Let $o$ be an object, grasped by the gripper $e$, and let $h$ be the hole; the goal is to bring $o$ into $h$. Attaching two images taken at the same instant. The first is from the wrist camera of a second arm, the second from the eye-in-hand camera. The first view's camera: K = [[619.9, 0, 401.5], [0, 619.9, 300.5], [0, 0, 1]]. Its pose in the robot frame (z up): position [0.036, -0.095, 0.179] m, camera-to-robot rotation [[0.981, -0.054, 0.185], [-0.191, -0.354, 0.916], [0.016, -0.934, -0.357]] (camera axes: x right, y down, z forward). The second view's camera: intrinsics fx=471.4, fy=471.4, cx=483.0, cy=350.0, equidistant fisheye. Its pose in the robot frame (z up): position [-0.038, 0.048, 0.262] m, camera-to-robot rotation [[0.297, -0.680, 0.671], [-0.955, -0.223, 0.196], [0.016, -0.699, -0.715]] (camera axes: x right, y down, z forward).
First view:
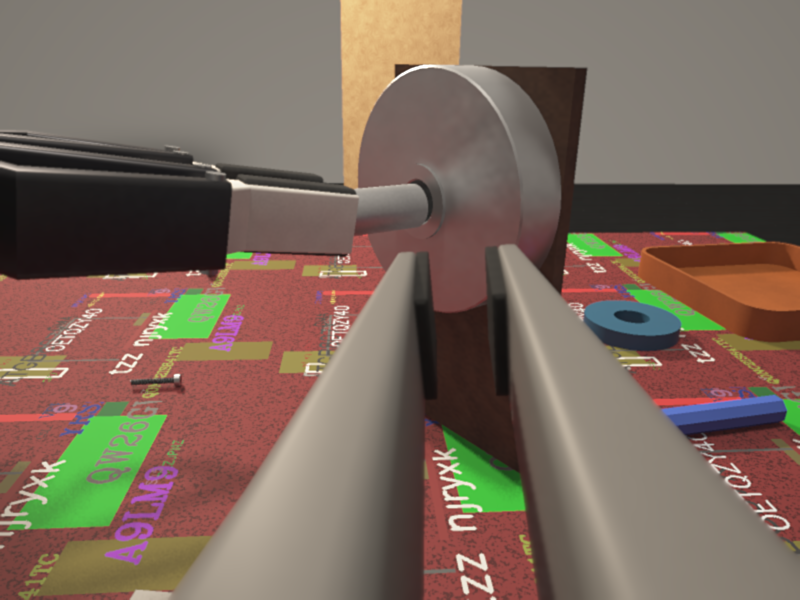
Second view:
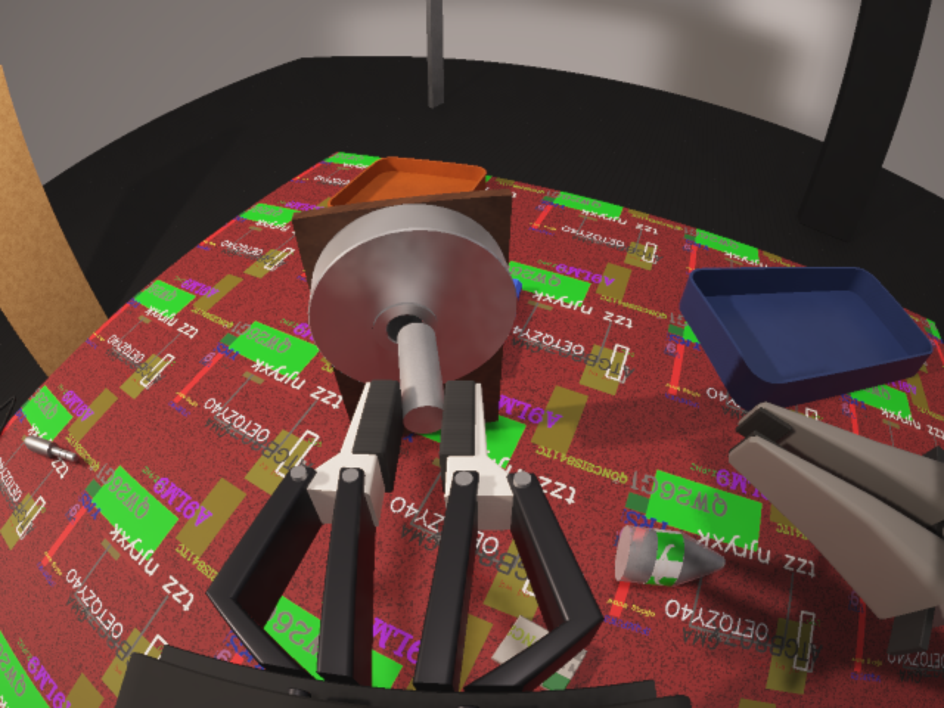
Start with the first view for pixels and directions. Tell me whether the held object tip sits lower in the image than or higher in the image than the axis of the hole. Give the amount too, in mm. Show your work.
Tip at [413, 205], hole at [417, 202]
Gap along the axis ≈ 4.9 mm
Pushed straight in, it lands at [424, 204]
Its miss has a component of 3.2 px toward the bottom of the picture
Scale that way ≈ 2.89 px/mm
Offset = 3.2 / 2.89 = 1.1 mm
Final answer: Lower, 1.1 mm
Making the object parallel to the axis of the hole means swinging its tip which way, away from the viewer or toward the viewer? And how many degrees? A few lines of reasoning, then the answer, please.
If it were straight, the object would be seen about 50° from end-on
It's seen about 51° from end-on
Its back end leans 51 - 50 = 1° away from the viewer, so its tip points toward the viewer
Final answer: Away, 1 degree
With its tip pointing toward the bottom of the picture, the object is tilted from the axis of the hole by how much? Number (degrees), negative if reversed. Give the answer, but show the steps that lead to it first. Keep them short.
Tip at [413, 205]
20 mm back along its center line: [366, 211]
If it were straight, that would be at [366, 213]
The difference has a component of 2.2 px toward the top of the picture
At about 3.13 px/mm, that's 2.2 / 3.13 = 0.7 mm
Its back end leans asin(0.7 / 20) = 2° that way, so its tip points toward the bottom of the picture
Final answer: +2
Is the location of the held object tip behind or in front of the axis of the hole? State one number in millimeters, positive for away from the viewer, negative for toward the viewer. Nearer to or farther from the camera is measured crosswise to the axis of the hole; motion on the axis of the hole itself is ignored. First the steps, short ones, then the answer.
The first view: tip at [413, 205], hole at [417, 202]
The second view: tip at [416, 337], hole at [405, 329]
Let g be the gap along the axis, d the offset away from the first view's camera, and s the offset downward in the first view
s ≈ 1.1 mm
In the first view it looks 1.4 mm out along the axis: 0.77 g + 0.64 d = 1.4
In the second view it looks 3.9 mm across the axis (right is positive): -0.96 d + 0.29 s = 3.9
Solving: g = 4.9 mm, d = -3.7 mm
Final answer: -3.7
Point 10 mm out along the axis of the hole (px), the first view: [395, 205]
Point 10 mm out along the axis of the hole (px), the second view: [407, 347]
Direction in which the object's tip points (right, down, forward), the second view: [-0.17, -0.69, 0.71]
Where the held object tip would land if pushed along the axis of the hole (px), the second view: [415, 328]
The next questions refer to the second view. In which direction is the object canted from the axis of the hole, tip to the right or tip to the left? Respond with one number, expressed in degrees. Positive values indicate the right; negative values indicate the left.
+1
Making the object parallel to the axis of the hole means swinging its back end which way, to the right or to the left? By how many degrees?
Right, 1 degree
